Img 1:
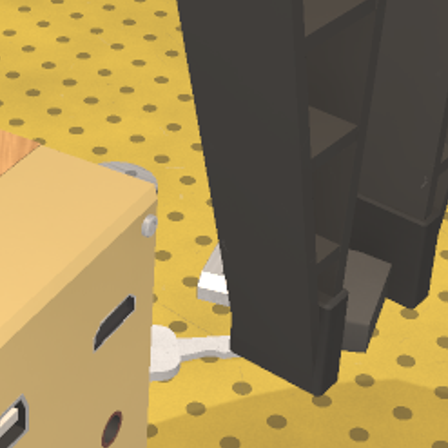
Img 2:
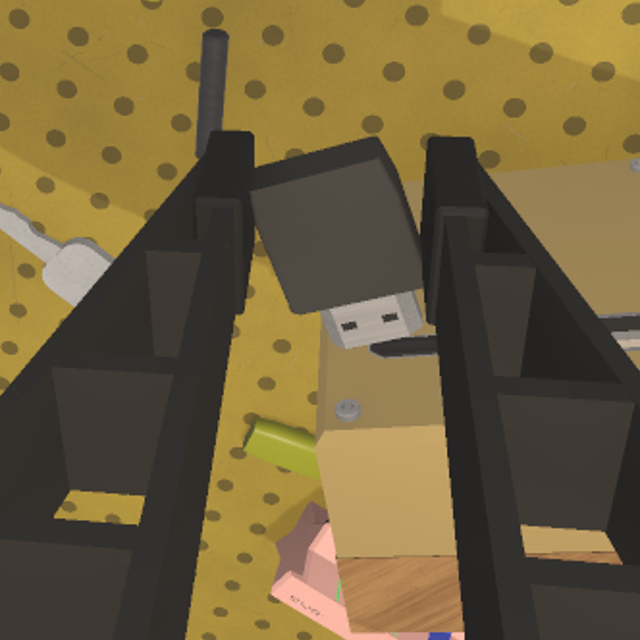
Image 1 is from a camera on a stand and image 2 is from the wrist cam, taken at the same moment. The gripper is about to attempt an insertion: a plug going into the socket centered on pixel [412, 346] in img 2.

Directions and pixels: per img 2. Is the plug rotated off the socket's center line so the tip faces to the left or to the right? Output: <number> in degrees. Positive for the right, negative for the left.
9.7
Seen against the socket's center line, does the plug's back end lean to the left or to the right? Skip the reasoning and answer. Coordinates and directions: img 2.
left
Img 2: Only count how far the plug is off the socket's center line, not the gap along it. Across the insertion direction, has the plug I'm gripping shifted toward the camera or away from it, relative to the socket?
It has shifted toward the camera.
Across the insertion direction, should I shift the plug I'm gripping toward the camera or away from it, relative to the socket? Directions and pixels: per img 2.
I should shift it away from the camera.
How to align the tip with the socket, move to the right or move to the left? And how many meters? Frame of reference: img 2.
right, 0.0052 m
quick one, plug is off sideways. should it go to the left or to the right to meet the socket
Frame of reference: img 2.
to the right
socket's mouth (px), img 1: [114, 319]
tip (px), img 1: [209, 266]
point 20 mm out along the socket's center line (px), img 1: [209, 356]
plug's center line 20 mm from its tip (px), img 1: [316, 292]
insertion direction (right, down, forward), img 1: [-0.88, -0.27, 0.39]
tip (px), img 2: [377, 333]
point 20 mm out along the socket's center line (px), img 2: [400, 250]
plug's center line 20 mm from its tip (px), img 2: [337, 228]
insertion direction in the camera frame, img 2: [0.20, 0.86, 0.47]
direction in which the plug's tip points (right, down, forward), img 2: [0.36, 0.83, 0.42]
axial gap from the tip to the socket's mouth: 0.0167 m
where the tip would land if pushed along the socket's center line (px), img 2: [390, 415]
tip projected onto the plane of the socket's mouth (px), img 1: [129, 236]
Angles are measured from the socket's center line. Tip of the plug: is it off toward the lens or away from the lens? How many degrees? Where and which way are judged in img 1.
Toward the lens, 7.4°
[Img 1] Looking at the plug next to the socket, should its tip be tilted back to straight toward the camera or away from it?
Its tip should be tilted back away from the camera.
